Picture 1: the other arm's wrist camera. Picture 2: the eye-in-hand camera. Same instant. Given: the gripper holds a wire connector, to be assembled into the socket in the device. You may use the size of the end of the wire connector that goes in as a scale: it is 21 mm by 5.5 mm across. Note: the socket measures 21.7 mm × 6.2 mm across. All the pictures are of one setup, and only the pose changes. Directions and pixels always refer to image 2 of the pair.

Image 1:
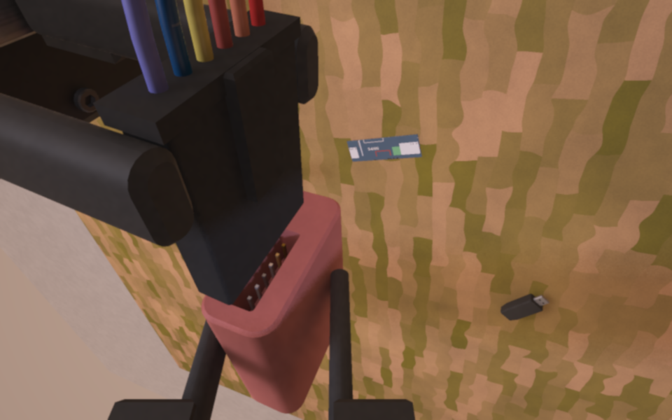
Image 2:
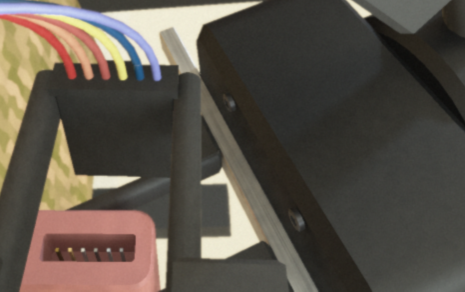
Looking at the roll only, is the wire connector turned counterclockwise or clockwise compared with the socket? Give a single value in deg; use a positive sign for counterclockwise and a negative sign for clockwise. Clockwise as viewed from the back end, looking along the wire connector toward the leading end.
-1

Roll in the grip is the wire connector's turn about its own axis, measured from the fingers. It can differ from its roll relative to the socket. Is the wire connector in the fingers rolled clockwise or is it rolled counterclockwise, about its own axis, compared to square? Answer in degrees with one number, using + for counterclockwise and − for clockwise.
0
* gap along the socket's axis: 22.7 mm

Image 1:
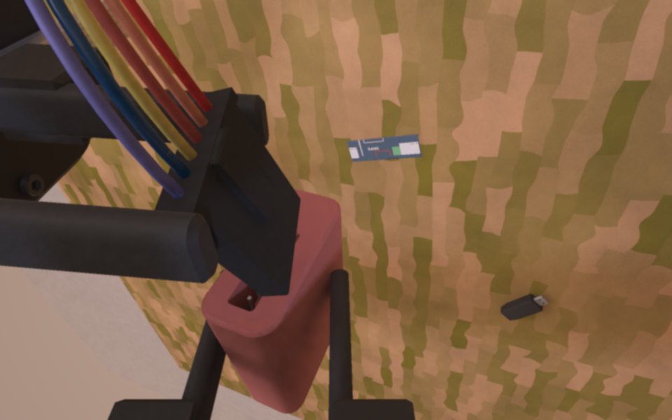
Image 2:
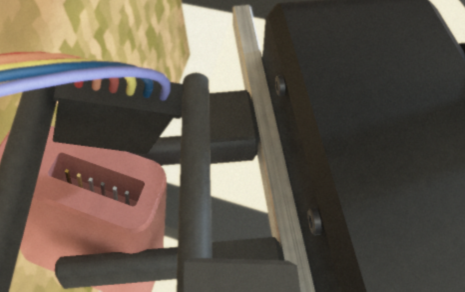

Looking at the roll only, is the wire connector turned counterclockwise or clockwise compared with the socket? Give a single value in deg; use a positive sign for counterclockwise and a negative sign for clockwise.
17

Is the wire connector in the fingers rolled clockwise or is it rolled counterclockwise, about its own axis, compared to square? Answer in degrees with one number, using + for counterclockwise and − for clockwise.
-2
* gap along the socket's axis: 9.3 mm

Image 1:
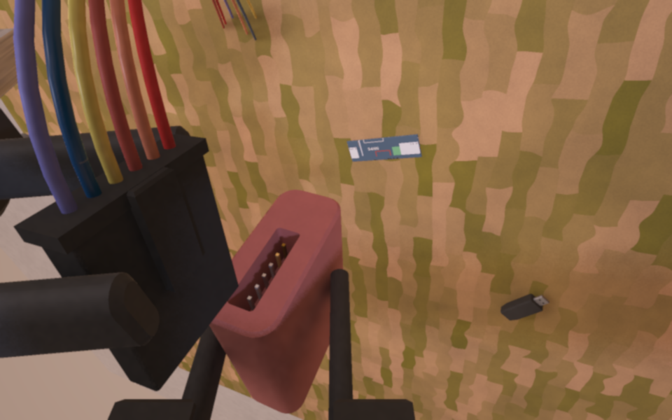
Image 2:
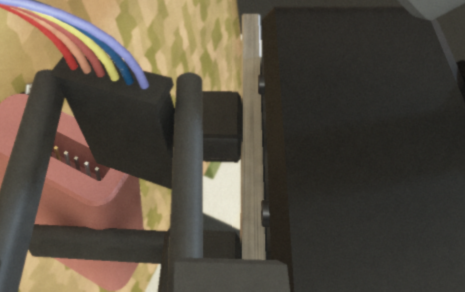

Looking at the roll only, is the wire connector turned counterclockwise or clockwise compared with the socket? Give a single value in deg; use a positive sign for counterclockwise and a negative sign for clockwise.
3

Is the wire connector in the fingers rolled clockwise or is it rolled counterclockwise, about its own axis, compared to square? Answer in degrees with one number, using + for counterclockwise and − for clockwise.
-24
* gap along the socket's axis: 9.8 mm

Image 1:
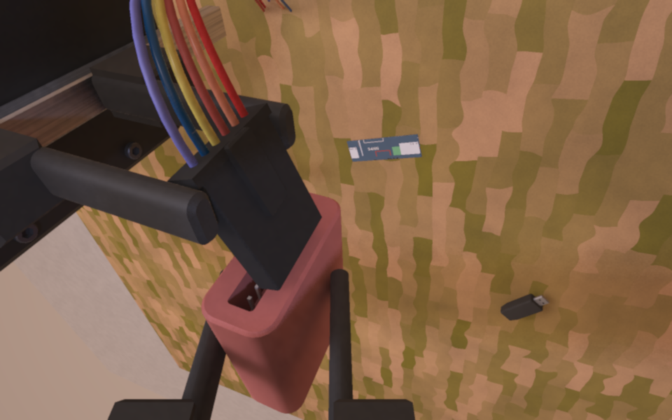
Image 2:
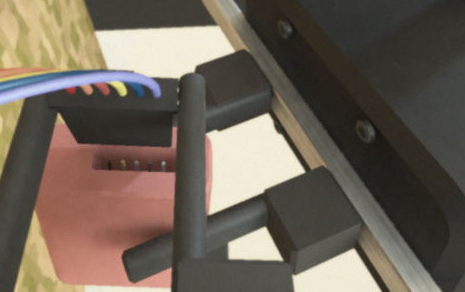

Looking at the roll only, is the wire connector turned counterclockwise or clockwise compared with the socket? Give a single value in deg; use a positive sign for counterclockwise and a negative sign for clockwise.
0

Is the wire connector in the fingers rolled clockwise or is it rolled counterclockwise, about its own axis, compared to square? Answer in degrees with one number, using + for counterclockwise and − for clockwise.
-1
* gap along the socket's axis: 2.3 mm

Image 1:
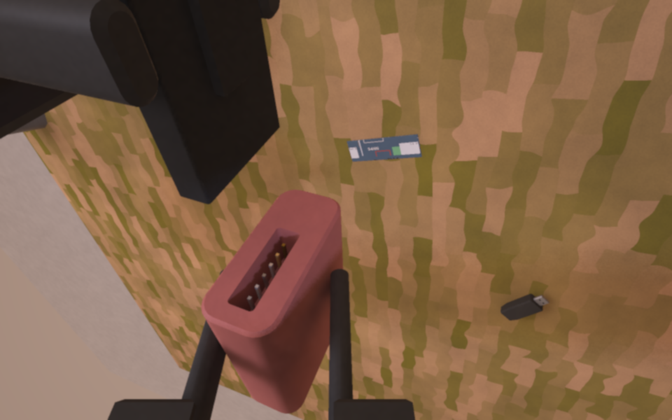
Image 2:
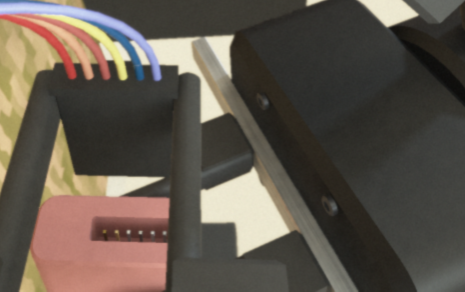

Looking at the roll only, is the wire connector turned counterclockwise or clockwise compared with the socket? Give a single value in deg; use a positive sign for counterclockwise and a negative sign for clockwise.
0

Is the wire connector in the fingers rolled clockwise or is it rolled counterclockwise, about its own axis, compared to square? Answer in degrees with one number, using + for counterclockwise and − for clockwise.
0
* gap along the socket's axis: 29.1 mm
